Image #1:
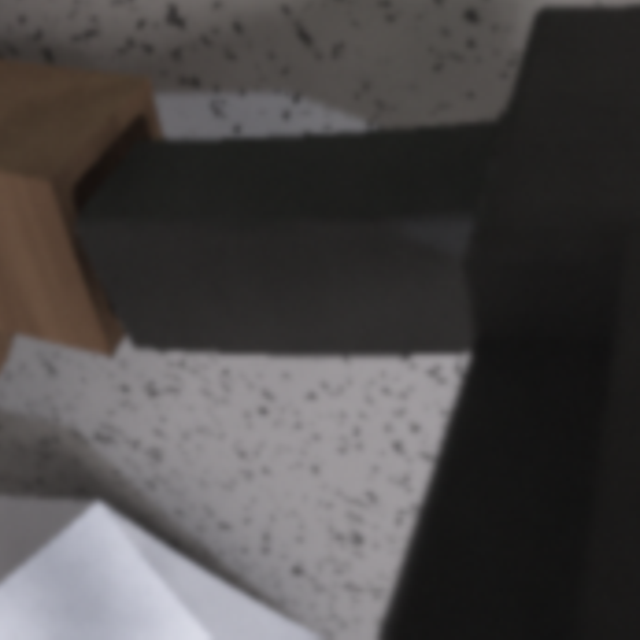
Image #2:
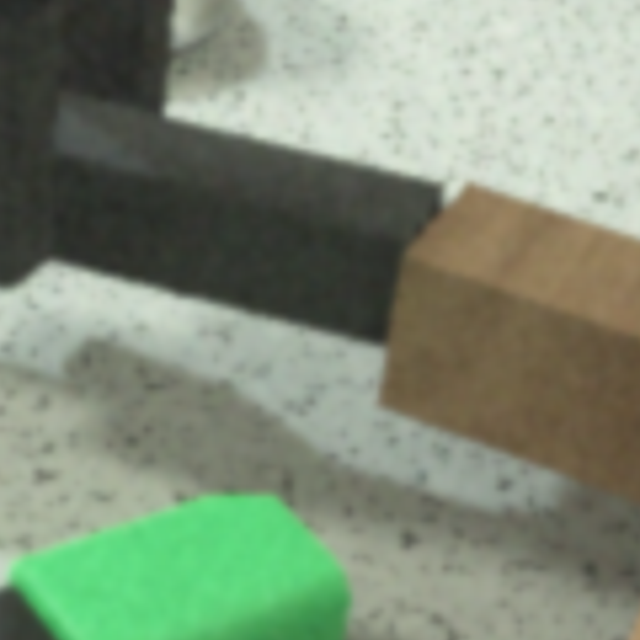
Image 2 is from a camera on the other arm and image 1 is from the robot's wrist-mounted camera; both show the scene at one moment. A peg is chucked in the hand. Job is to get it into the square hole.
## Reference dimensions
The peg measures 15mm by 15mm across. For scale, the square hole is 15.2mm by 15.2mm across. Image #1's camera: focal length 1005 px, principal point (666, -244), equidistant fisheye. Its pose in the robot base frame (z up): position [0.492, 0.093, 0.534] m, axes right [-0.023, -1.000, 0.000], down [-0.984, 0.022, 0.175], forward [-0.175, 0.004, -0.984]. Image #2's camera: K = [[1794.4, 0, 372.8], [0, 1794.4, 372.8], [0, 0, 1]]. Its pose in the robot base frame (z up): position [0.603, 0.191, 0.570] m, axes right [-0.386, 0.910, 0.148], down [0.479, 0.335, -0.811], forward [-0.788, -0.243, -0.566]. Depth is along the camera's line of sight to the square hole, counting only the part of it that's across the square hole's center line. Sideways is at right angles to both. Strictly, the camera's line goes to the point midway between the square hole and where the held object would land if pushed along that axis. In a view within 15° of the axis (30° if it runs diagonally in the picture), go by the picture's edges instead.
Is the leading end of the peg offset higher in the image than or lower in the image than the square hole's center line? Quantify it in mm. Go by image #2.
2.6 mm higher

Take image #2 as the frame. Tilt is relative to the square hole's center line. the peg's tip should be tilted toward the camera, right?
yes

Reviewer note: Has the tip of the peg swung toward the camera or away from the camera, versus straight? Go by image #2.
The tip has swung 5° away from the camera.

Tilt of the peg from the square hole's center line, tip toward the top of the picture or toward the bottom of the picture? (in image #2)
up

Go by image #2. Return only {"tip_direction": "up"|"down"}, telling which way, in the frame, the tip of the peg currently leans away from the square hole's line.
{"tip_direction": "up"}
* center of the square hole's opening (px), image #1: (128, 214)
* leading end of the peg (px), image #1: (135, 243)
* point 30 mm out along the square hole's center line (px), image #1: (432, 246)
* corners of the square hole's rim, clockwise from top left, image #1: (144, 107), (178, 233), (115, 324), (68, 189)
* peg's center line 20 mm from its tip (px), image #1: (329, 243)
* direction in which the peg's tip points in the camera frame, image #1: [-0.99, 0.14, -0.01]
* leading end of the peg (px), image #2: (421, 267)
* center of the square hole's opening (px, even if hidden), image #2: (422, 292)
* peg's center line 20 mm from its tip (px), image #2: (253, 225)
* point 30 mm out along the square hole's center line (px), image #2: (185, 208)
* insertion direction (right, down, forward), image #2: [0.91, 0.33, -0.24]
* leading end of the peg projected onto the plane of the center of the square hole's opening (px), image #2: (431, 270)
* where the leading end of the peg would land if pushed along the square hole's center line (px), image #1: (124, 241)

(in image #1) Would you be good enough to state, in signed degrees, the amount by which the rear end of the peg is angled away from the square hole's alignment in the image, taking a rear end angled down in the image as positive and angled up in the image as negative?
-6°

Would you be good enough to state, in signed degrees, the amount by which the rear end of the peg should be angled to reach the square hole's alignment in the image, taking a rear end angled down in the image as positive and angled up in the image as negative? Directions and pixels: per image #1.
+6°
